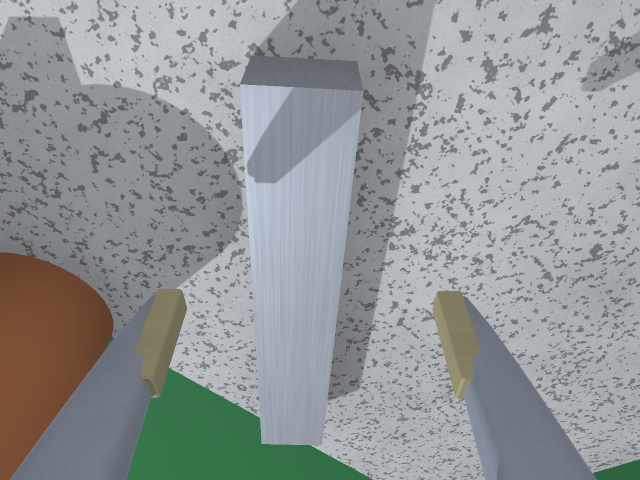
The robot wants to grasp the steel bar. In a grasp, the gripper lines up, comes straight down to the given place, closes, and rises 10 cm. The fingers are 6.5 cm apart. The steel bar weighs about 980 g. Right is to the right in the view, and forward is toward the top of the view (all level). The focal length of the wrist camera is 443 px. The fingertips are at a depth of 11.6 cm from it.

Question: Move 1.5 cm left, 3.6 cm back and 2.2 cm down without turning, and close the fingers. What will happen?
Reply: The fingers miss it, and close on air.

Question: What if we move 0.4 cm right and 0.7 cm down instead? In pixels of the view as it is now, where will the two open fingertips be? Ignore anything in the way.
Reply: [206, 280] and [444, 282]

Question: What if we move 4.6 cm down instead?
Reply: [217, 199] and [407, 201]

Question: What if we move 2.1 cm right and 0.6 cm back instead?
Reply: [268, 315] and [508, 316]
